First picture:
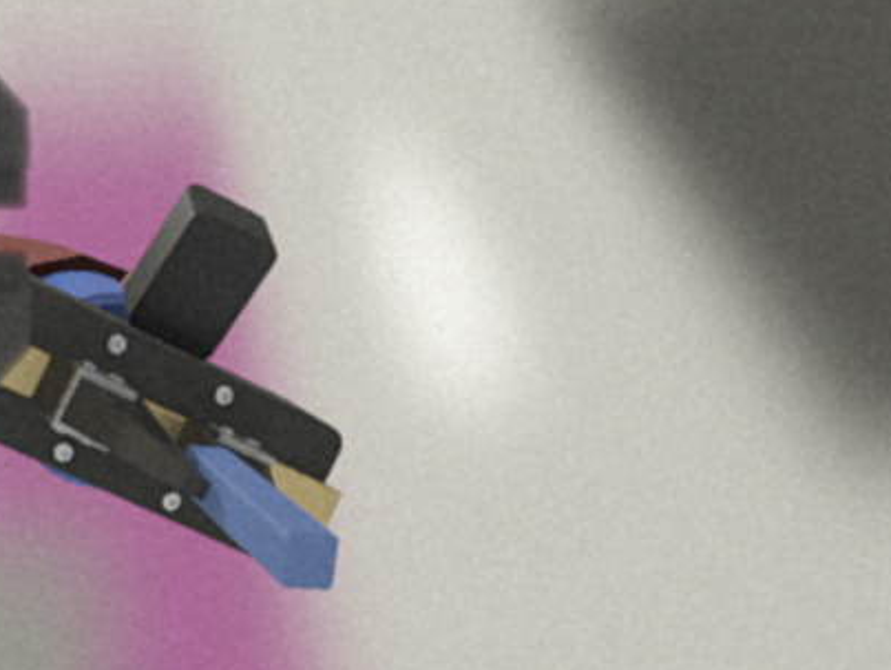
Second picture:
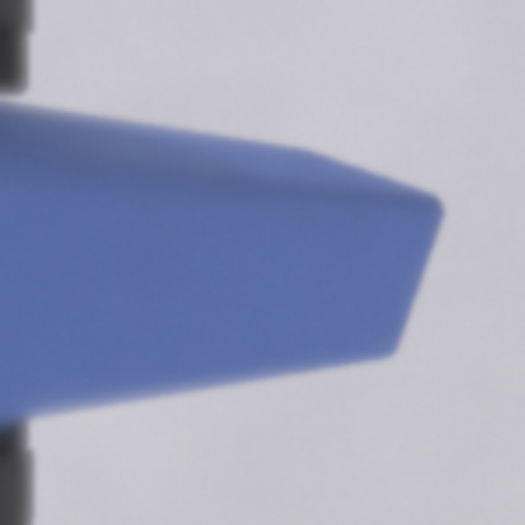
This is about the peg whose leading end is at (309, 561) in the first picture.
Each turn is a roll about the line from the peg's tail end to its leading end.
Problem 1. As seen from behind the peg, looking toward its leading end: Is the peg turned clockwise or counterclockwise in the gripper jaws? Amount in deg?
Clockwise, 20°
